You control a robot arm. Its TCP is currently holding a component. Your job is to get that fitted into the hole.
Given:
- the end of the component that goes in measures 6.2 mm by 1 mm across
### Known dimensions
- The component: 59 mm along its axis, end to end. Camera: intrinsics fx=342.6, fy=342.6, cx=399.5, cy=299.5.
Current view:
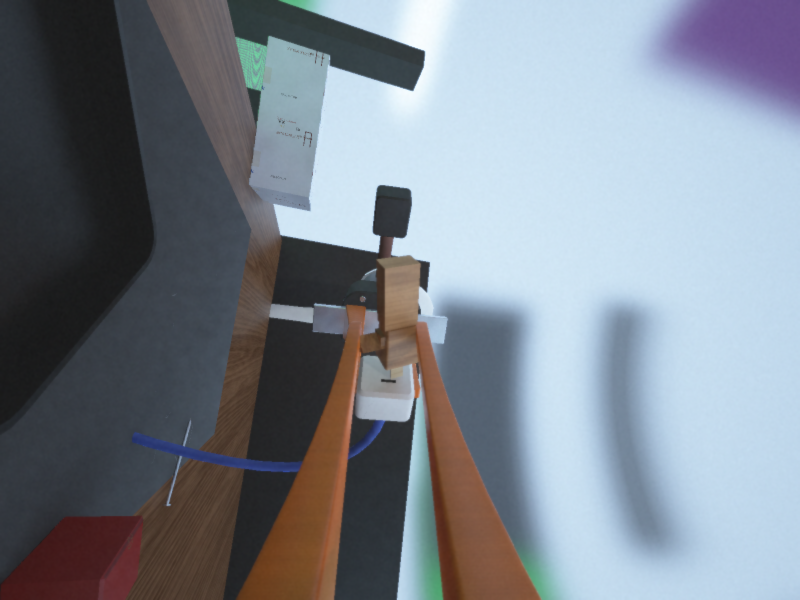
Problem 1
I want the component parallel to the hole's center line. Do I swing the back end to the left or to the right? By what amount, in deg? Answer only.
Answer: right, 7.0°
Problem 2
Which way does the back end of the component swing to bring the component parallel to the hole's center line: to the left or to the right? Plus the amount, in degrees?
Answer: right, 7.0°
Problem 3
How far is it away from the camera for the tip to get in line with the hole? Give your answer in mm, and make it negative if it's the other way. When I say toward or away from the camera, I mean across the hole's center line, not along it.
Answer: -2.9
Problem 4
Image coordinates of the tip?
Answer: (396, 376)
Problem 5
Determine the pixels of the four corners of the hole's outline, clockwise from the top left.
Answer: (381, 378), (396, 380), (396, 383), (381, 381)
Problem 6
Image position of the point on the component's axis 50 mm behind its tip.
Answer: (397, 282)
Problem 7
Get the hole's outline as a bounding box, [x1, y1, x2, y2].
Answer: [381, 378, 396, 383]
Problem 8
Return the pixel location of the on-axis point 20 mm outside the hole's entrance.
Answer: (394, 347)
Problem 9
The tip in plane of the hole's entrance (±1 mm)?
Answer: yes
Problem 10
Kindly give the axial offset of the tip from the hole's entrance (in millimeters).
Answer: 0.8 mm
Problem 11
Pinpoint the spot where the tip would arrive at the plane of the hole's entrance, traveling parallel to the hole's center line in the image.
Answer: (396, 378)
